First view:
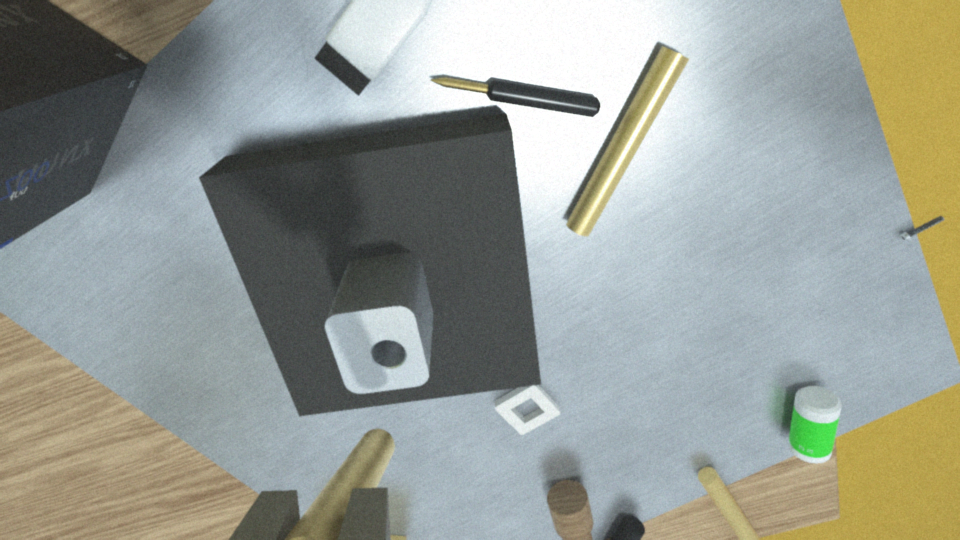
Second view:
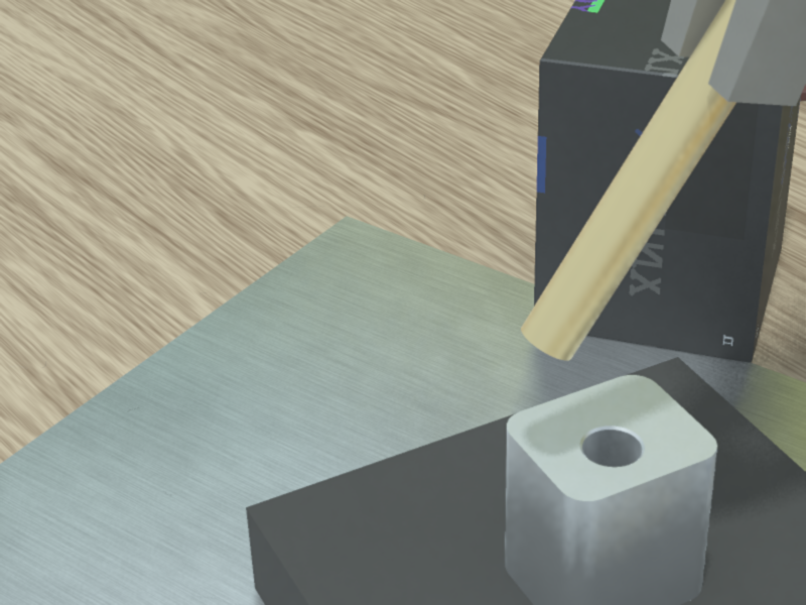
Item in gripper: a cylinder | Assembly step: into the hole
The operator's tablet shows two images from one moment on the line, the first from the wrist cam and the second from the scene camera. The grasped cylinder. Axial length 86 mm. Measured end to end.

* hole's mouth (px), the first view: (388, 354)
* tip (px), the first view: (377, 446)
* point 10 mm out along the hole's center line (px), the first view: (385, 371)
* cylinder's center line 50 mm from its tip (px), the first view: (344, 499)
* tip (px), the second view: (546, 342)
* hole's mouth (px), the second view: (612, 446)
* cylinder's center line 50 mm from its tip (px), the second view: (674, 140)
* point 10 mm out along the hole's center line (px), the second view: (614, 410)
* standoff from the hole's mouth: 31.3 mm
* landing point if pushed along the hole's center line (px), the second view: (543, 458)
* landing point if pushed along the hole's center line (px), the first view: (387, 386)
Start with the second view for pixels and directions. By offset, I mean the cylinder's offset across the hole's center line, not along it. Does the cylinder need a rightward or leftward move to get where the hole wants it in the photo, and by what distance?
Rightward, 15.0 mm
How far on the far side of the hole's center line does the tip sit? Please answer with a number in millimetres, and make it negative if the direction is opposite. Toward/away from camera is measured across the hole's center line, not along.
-5.3
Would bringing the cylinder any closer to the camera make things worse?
Yes
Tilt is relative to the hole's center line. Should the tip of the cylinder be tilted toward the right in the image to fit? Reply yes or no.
yes
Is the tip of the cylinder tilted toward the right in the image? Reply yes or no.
no
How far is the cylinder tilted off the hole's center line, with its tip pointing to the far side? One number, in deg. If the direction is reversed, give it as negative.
-16
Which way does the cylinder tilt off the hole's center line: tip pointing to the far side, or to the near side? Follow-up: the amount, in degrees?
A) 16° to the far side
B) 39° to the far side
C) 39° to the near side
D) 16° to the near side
D
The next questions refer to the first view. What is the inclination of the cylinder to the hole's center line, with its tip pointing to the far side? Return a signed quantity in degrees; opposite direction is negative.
32
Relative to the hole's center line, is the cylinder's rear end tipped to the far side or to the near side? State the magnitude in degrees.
near side, 32°
